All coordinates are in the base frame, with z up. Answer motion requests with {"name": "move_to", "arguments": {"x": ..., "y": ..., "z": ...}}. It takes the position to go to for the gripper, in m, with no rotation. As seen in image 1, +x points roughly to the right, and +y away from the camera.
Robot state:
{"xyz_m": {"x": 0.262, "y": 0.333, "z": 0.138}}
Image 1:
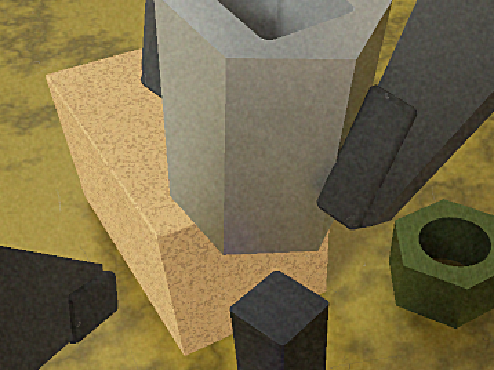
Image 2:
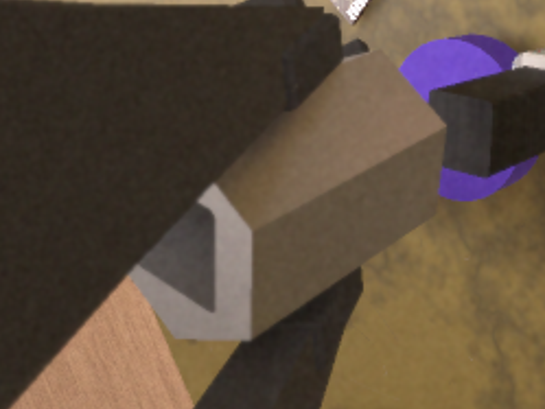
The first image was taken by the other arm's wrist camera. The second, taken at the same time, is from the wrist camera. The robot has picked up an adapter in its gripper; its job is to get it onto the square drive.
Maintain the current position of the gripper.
{"name": "move_to", "arguments": {"x": 0.262, "y": 0.333, "z": 0.138}}
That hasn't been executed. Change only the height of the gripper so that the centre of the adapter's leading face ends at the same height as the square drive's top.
{"name": "move_to", "arguments": {"x": 0.262, "y": 0.333, "z": 0.117}}
